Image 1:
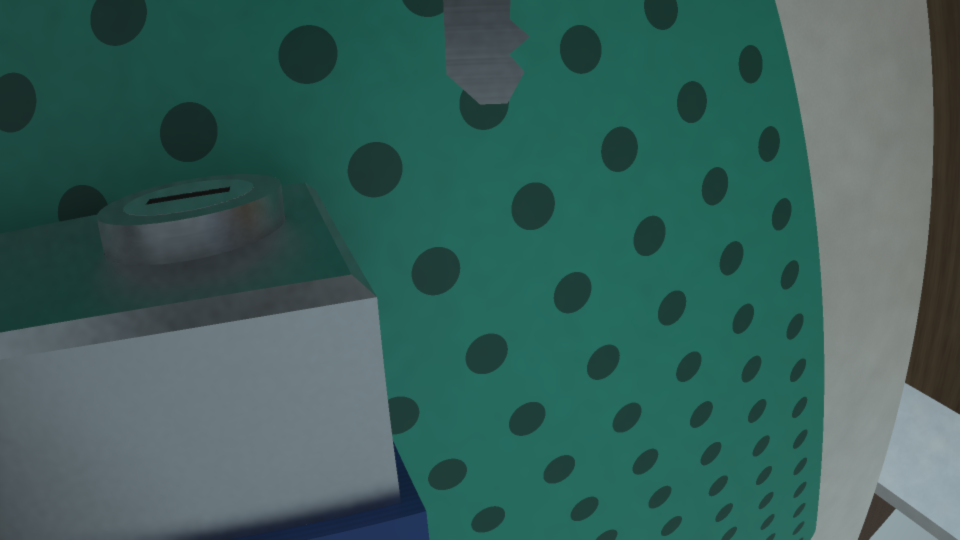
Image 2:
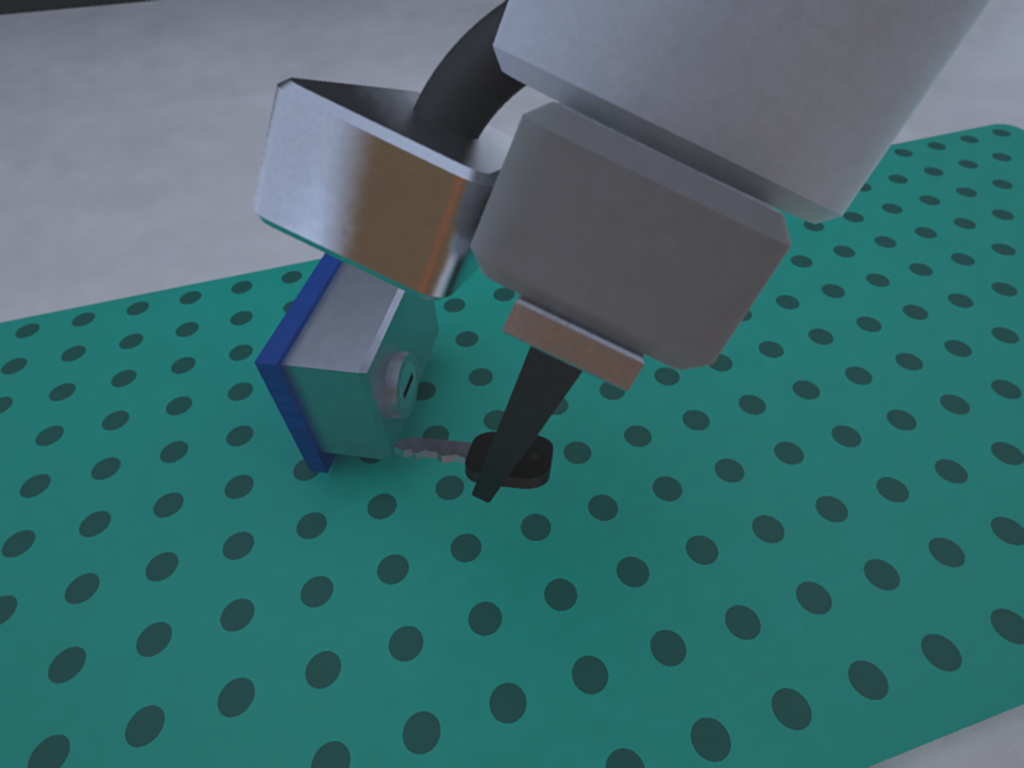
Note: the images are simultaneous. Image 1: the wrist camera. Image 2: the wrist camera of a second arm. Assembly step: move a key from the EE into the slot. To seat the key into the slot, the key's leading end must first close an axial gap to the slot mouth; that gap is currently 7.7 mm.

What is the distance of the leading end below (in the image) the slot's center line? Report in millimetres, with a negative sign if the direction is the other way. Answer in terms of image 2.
17.7
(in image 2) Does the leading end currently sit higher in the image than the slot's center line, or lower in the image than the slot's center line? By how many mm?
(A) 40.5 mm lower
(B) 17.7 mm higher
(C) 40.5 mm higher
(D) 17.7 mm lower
D
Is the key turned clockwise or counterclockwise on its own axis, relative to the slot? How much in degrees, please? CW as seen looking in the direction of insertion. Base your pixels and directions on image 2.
clockwise, 23.3°
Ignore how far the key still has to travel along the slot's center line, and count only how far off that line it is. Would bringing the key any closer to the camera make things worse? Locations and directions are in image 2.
Yes
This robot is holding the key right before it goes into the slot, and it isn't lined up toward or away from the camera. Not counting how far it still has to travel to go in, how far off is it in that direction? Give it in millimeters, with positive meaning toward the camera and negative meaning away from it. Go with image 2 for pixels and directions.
+27.1 mm
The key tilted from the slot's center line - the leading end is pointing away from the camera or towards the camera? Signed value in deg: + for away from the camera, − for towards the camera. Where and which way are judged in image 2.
-1.1
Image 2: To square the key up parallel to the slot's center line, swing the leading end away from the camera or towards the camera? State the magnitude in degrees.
away, 1.1°
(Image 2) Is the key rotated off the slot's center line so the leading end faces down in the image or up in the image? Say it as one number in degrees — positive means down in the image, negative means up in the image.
1.4
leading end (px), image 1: (493, 103)
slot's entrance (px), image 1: (188, 195)
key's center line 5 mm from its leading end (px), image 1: (491, 51)
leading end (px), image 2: (396, 447)
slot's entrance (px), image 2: (408, 385)
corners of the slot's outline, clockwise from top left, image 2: (411, 371), (413, 377), (404, 399), (403, 394)
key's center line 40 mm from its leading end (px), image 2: (549, 462)
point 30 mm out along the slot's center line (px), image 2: (503, 396)
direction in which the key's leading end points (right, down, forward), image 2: [-0.99, -0.08, 0.12]
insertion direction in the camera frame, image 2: [-0.98, -0.10, 0.14]
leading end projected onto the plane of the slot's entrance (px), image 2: (367, 443)
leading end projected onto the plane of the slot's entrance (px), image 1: (493, 180)
